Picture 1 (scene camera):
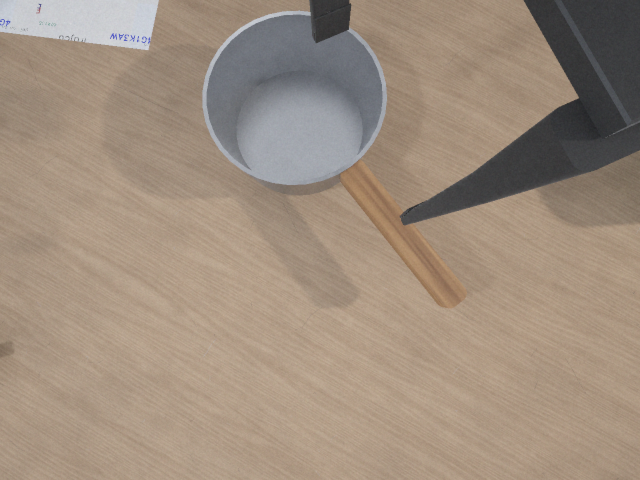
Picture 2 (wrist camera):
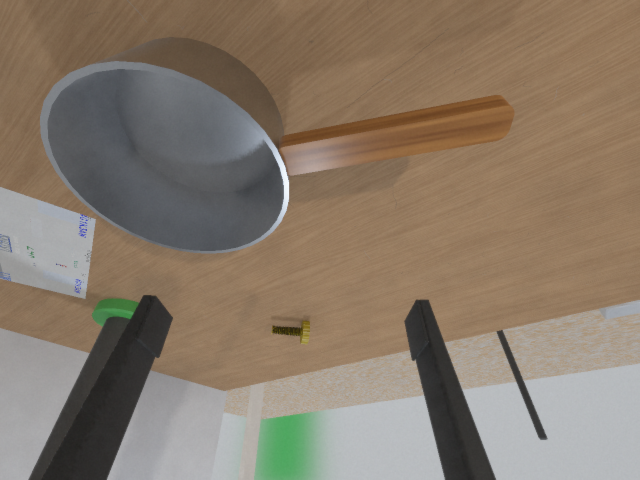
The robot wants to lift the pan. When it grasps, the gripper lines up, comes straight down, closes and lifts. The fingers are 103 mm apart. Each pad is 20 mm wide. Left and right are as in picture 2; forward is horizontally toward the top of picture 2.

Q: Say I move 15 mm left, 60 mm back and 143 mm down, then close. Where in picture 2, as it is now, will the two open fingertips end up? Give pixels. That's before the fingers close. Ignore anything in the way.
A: (229, 192) and (346, 195)

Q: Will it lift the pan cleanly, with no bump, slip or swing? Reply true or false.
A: false

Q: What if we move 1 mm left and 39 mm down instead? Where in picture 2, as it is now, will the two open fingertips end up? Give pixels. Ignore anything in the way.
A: (189, 236) and (392, 240)

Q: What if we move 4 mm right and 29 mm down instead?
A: (193, 252) and (406, 256)

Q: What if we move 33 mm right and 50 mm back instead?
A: (261, 350) and (448, 352)

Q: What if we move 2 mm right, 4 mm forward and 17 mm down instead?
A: (179, 268) and (409, 272)

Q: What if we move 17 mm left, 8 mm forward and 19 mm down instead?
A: (134, 259) and (367, 263)

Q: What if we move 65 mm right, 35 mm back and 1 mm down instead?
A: (319, 337) and (518, 339)

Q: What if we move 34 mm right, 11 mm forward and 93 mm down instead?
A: (268, 156) and (440, 160)

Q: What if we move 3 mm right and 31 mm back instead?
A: (197, 337) and (402, 339)
